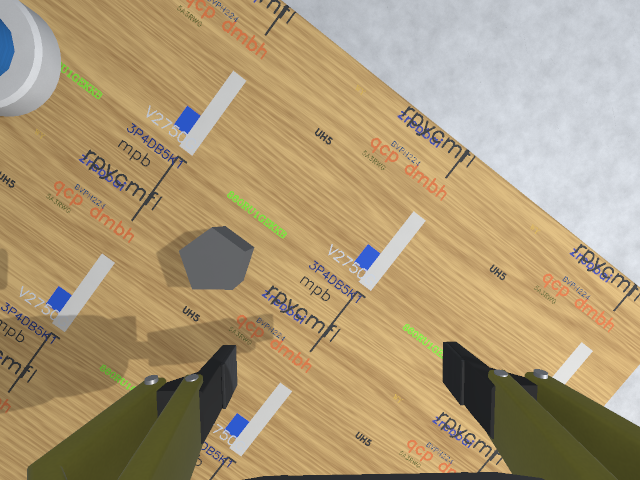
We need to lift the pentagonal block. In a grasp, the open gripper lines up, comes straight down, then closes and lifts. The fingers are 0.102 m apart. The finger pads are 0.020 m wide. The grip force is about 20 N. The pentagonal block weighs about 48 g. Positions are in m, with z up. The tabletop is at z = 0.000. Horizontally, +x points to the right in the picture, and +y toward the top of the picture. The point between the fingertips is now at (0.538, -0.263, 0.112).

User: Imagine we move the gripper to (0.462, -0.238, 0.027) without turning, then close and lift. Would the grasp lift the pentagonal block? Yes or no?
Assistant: Yes

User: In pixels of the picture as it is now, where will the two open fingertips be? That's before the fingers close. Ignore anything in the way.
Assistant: (164, 281) and (298, 279)

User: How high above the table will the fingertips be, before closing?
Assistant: 0.027 m
